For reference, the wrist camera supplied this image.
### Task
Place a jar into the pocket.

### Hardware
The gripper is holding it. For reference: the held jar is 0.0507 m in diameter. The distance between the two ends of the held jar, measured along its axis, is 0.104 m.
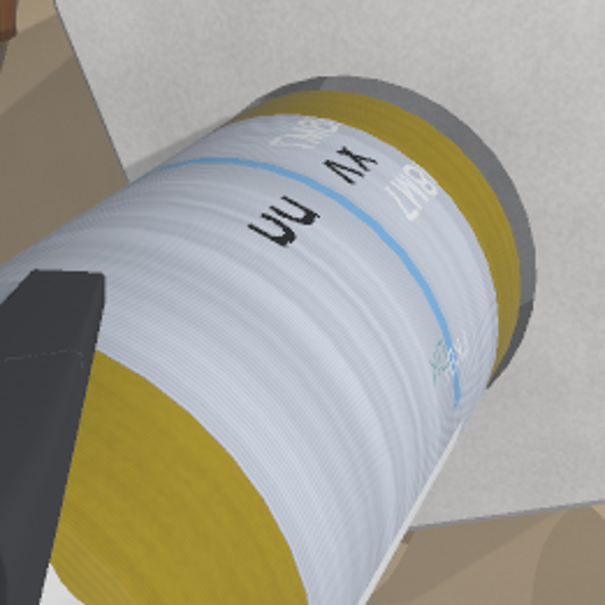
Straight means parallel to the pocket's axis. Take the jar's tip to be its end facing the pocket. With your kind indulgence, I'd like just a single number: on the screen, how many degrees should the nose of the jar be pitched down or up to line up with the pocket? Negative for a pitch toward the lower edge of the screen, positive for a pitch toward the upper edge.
-3°
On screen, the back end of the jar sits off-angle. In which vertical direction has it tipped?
Down
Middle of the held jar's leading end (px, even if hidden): [344, 264]
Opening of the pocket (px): [351, 261]
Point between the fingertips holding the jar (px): [78, 552]
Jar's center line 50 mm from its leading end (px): [175, 444]
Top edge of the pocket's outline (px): [355, 76]
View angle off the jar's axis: 31°
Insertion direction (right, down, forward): [0.39, -0.37, 0.84]
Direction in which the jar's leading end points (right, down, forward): [0.40, -0.42, 0.82]
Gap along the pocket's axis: 3 mm
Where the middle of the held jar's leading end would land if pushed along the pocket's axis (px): [351, 258]
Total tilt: 3°
